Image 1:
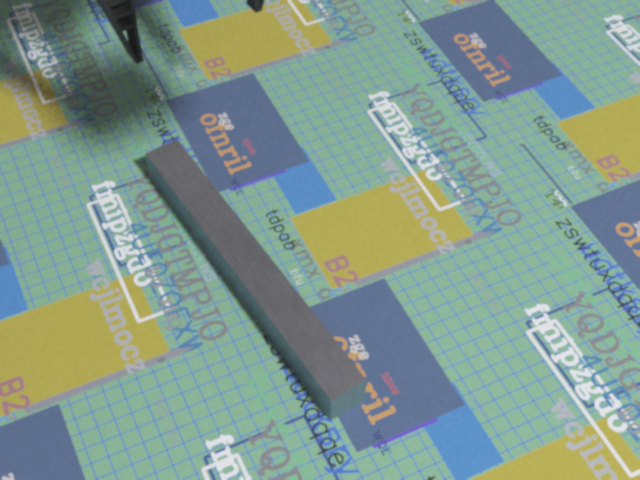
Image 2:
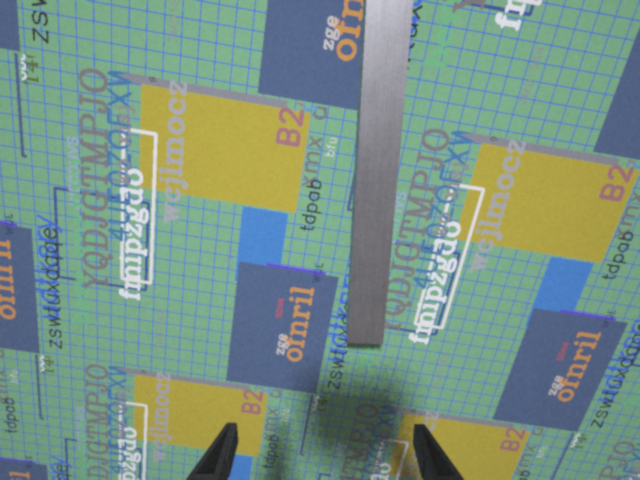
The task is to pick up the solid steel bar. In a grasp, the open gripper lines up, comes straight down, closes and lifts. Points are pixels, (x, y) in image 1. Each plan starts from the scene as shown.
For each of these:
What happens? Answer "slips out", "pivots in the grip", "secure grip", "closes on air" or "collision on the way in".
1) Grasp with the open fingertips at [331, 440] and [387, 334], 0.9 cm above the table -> slips out
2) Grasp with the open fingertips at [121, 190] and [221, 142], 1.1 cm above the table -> pivots in the grip
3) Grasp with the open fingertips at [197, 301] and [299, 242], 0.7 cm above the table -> secure grip
